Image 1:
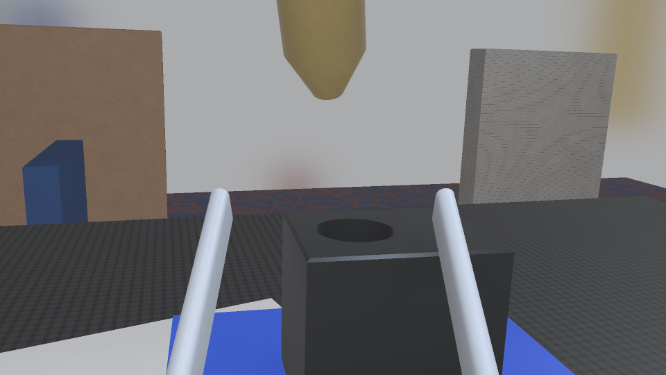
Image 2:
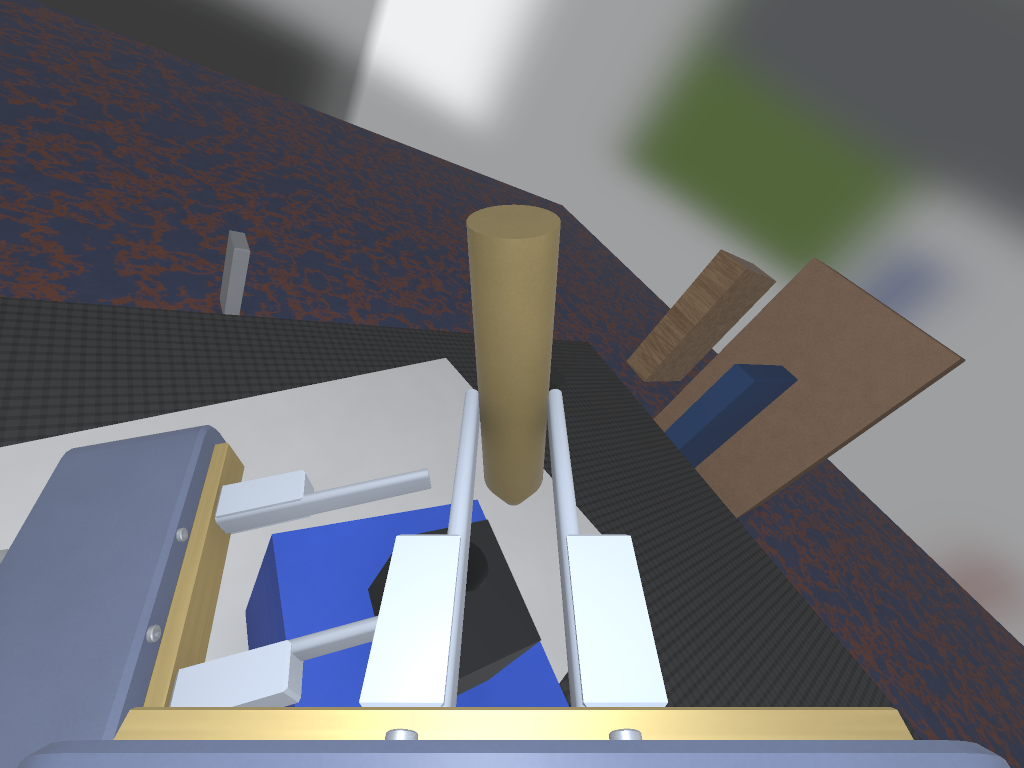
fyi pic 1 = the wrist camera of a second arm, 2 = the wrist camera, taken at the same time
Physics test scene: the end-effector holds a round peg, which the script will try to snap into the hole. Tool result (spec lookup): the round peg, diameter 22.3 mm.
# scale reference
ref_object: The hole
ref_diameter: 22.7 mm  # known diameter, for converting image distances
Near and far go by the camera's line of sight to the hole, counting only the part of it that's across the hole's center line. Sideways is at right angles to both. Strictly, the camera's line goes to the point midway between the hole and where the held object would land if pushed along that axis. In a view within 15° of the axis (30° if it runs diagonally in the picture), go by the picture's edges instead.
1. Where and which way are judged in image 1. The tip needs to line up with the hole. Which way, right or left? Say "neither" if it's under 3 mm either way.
right
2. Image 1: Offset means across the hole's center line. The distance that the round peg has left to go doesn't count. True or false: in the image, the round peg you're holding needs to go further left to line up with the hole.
False
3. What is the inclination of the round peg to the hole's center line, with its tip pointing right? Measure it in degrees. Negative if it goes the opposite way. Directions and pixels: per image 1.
5
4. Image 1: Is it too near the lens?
No
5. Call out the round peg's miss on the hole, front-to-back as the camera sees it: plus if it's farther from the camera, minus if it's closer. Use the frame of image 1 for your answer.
+6 mm
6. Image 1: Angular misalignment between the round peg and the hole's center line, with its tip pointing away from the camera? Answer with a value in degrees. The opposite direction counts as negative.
28
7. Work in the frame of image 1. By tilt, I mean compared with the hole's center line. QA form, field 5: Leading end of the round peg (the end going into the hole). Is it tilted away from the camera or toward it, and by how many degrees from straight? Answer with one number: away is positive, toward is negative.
28°
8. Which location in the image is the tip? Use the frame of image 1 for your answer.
(328, 91)
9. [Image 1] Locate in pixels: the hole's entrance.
(355, 229)
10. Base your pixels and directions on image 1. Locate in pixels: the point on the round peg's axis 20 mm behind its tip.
(322, 24)
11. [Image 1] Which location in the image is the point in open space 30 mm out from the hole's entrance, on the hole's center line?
(359, 125)
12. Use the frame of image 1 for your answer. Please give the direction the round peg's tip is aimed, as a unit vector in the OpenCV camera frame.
[0.06, 0.77, 0.64]
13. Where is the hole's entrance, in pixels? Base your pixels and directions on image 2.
(464, 564)
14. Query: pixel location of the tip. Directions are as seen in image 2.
(513, 496)
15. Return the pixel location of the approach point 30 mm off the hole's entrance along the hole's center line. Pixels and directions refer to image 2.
(496, 527)
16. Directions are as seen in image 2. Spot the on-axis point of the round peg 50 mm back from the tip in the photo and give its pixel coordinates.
(513, 403)
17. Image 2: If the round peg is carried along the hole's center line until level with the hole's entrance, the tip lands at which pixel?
(472, 544)
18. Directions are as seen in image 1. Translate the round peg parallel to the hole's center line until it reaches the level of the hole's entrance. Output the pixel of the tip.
(324, 222)
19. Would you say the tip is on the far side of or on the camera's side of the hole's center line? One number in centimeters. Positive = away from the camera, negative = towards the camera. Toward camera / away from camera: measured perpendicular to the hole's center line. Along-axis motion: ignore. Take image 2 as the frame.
1.0
